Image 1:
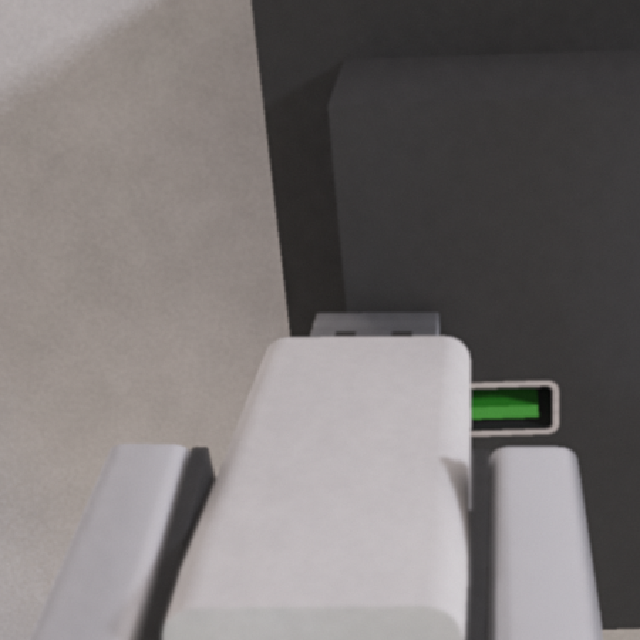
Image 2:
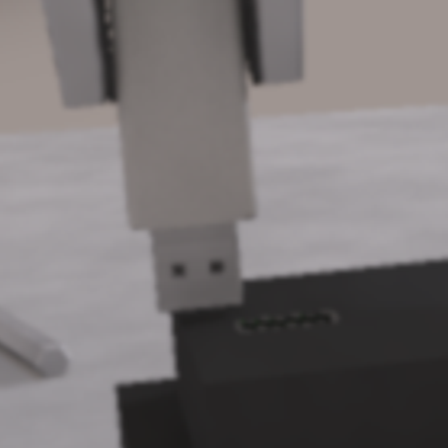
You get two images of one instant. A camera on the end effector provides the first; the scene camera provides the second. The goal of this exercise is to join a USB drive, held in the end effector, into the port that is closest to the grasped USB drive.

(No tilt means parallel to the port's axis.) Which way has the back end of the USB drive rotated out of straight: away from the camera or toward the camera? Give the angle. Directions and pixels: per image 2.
Away from the camera, 4°
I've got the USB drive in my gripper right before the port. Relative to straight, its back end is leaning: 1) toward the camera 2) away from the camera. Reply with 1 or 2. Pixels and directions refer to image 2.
2
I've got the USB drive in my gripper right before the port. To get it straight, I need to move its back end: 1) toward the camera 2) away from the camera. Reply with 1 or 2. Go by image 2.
1
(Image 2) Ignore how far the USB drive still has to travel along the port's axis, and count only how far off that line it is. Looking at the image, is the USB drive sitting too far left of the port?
Yes
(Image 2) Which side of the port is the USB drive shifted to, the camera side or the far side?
The far side, 8.9 mm.
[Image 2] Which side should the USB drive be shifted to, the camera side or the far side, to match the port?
The camera side, 8.9 mm.
